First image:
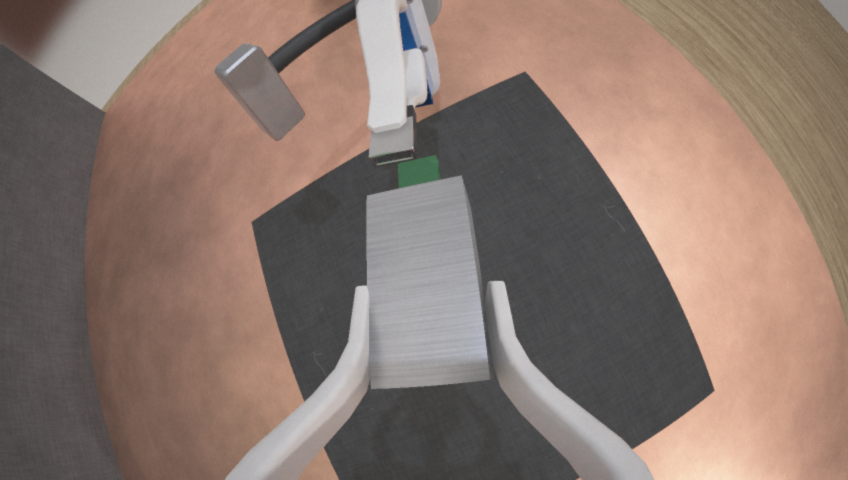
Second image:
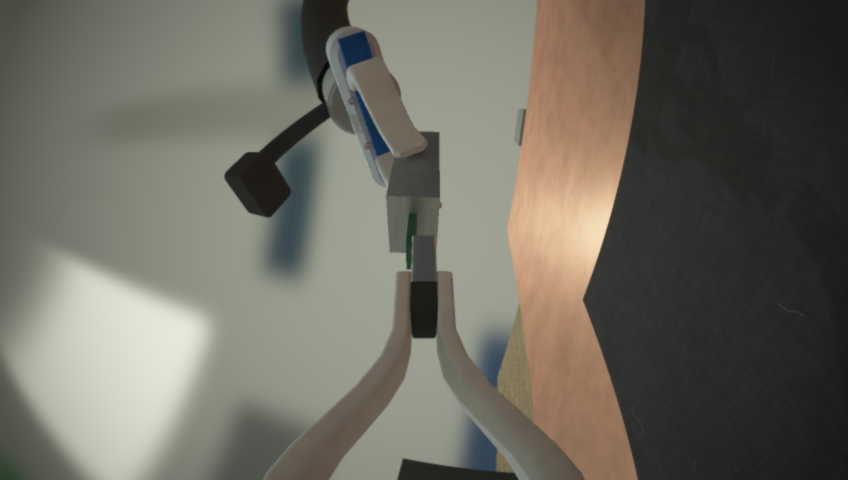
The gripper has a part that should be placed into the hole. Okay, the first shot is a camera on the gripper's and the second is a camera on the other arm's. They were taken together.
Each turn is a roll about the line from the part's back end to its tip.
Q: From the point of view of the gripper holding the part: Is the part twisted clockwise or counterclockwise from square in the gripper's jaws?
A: counterclockwise
